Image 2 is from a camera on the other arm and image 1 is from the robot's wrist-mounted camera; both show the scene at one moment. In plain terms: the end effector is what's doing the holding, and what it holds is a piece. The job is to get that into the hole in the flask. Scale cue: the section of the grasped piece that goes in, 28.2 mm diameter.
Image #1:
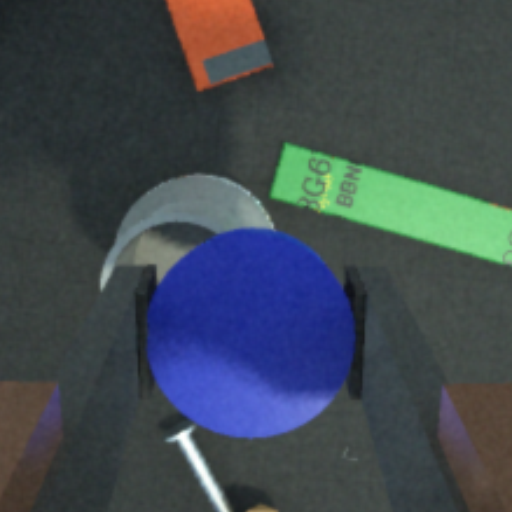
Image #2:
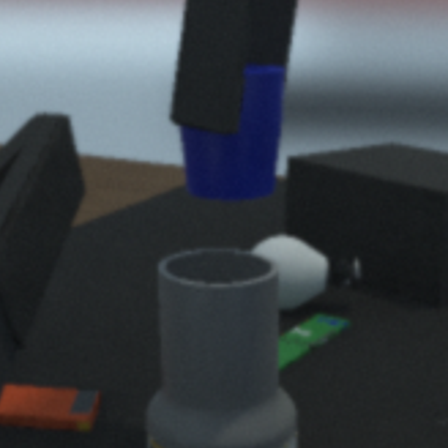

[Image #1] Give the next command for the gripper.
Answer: Shift the piece 16 mm left and 2 mm down in the image. Then guide it straight in.
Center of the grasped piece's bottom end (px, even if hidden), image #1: (256,295)
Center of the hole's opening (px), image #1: (178,291)
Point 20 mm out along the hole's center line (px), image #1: (167,311)
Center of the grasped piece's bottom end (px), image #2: (230,189)
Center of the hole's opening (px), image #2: (218,266)
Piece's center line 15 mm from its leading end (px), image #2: (230,136)
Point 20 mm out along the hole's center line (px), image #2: (218,193)
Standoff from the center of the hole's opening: 17 mm
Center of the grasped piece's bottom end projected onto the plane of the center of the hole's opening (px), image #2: (230,249)
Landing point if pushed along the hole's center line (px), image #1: (257,280)

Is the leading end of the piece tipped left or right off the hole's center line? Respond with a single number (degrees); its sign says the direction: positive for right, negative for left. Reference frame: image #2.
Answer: 1
